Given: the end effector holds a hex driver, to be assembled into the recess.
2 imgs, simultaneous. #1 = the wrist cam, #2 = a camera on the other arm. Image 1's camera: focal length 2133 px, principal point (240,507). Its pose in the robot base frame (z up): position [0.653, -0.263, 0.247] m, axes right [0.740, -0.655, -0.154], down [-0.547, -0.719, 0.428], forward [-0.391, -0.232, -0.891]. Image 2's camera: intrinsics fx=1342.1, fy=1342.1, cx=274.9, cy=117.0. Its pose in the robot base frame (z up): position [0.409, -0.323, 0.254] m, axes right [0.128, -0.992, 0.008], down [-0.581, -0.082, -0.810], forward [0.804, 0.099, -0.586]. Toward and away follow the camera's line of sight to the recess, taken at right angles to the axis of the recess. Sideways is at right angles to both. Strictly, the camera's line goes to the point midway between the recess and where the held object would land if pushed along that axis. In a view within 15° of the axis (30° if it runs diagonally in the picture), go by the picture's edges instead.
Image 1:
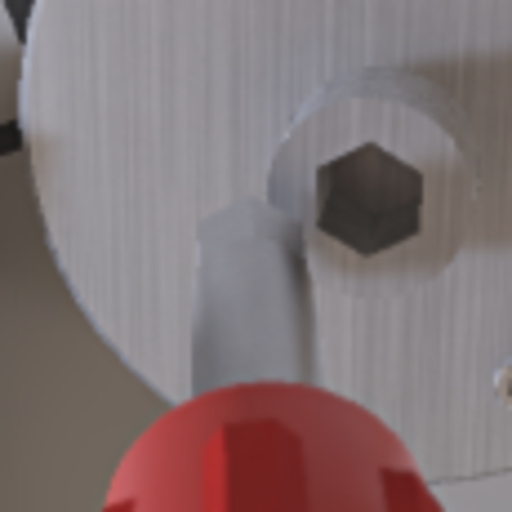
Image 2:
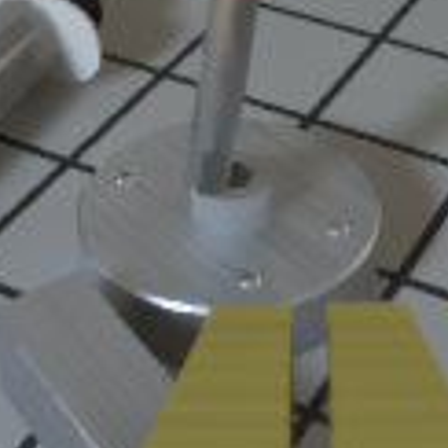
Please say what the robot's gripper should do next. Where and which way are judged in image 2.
Tilt the hex driver's tail end 9 degrees left and 5 degrees towards the camera, pivoting on its leading end. Shift the hex driver 4.8 mm right and 7.5 mm away from the camera. Then push it straight in.

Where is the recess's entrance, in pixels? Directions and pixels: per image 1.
(368,200)

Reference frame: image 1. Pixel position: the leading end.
(249,247)

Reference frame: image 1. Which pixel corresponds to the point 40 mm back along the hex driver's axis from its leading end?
(265,485)

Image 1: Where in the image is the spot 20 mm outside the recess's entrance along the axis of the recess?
(338,290)

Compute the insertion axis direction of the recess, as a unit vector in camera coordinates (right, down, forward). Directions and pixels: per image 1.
[0.15, -0.43, 0.89]

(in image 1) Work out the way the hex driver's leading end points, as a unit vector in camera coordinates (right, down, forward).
[-0.02, -0.45, 0.89]

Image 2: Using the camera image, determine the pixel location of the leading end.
(206,185)

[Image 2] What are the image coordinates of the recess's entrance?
(231,175)

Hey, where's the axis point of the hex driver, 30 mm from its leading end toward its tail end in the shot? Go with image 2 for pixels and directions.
(227,44)

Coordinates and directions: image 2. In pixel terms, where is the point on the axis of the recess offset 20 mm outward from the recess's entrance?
(230,90)

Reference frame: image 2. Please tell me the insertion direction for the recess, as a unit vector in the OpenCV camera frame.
[-0.01, 0.81, 0.59]

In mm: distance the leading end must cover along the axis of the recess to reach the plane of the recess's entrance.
3.7 mm

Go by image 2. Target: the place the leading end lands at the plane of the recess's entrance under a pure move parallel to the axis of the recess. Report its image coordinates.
(206,200)

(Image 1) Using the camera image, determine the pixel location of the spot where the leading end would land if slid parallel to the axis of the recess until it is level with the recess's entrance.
(257,232)

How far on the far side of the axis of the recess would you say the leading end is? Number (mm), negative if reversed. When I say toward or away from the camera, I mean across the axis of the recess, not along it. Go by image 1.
+5.6

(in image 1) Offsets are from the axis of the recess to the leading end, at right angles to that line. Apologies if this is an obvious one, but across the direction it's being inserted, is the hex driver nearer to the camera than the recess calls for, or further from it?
further

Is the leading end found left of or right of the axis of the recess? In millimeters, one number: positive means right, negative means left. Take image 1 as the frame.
-6.9

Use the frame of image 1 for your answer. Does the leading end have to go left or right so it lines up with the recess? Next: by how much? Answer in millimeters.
Right, 6.9 mm
